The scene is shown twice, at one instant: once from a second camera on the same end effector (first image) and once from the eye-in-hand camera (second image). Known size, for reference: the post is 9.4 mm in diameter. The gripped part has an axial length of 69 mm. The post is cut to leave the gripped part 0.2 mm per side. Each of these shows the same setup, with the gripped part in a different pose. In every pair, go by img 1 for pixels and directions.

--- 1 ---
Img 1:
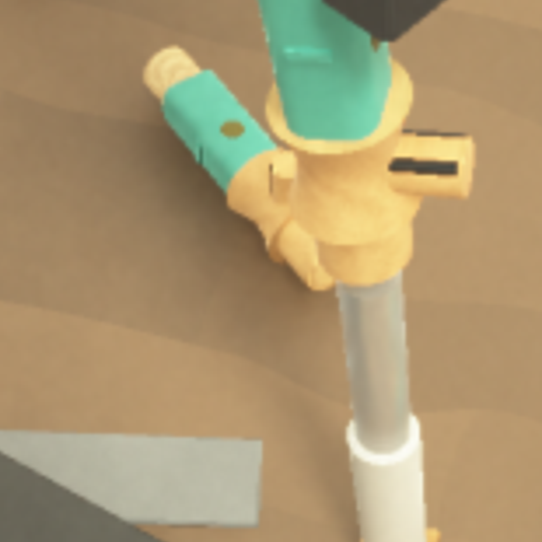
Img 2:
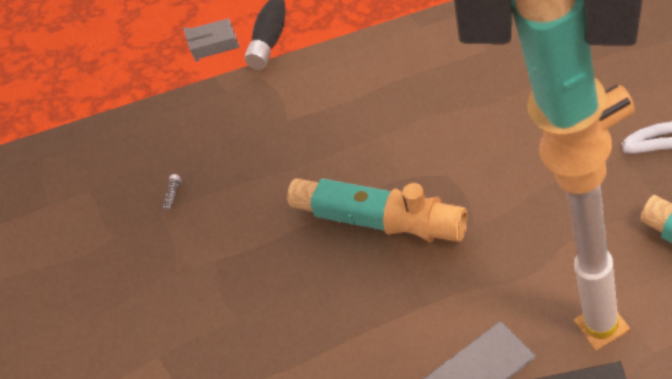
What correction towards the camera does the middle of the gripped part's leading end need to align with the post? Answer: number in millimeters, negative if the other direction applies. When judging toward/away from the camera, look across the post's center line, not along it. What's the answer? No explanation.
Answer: 0.0

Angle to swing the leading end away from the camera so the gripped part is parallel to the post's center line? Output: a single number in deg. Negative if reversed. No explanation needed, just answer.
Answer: 0

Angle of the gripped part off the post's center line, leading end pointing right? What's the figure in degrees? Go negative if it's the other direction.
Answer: 3
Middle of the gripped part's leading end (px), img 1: [365, 248]
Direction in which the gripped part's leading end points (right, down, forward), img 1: [0.14, 0.54, 0.83]

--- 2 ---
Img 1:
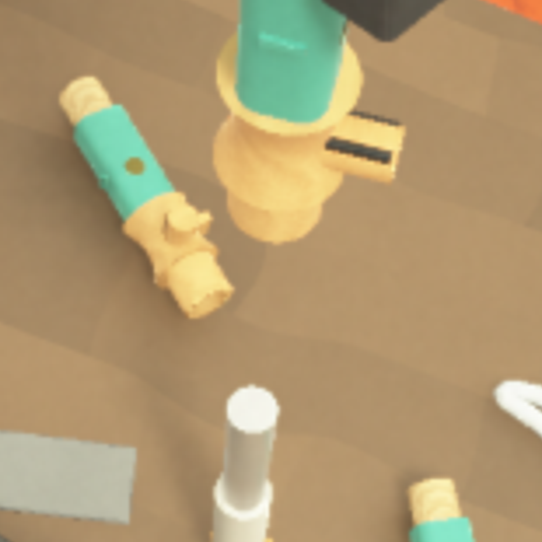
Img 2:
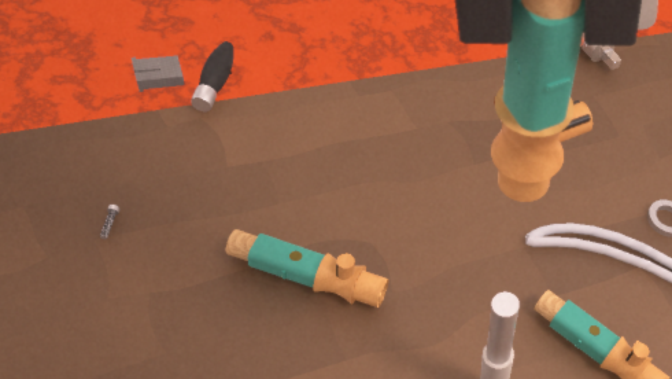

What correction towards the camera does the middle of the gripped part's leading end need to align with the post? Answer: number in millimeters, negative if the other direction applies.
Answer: 0.0

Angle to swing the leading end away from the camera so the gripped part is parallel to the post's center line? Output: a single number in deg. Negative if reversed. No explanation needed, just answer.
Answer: 0

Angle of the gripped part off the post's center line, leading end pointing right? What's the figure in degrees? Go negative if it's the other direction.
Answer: 0
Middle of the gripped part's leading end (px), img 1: [274, 202]
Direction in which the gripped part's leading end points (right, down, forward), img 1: [-0.10, 0.41, 0.91]
